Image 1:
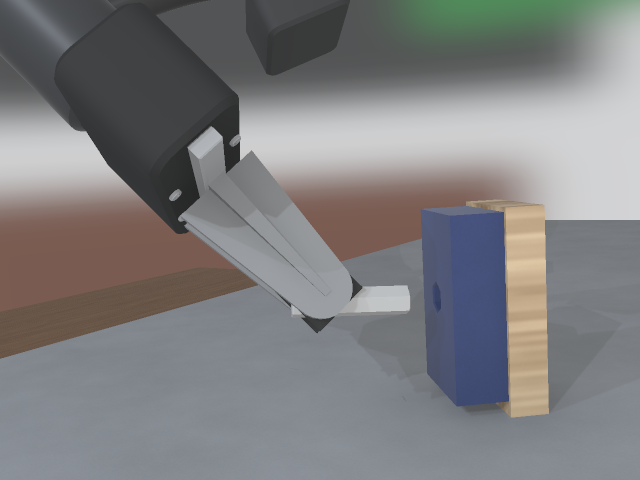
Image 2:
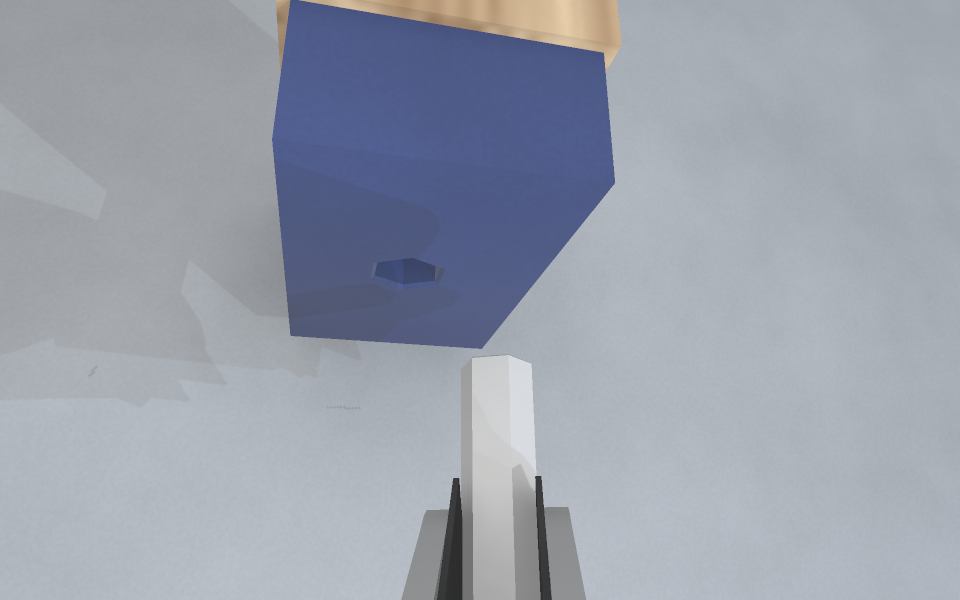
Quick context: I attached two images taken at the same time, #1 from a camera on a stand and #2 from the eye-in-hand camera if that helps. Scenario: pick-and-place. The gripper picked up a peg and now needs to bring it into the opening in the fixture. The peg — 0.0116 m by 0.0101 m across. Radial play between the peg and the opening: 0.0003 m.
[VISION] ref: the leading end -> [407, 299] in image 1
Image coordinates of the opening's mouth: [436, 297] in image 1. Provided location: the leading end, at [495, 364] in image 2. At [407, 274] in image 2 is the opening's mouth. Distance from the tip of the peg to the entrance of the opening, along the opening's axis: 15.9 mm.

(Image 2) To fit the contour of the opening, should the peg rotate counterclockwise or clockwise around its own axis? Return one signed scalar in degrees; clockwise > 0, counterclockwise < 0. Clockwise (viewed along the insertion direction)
-5
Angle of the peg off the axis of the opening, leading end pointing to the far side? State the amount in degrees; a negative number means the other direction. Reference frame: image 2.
3
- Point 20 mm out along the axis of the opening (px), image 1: [389, 301]
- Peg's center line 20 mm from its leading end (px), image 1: [356, 301]
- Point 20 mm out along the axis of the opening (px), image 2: [402, 389]
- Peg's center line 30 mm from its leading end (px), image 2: [500, 563]
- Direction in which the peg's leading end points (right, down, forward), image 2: [-0.01, -0.91, 0.41]
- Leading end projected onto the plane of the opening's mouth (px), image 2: [494, 275]
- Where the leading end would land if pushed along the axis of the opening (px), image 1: [446, 296]
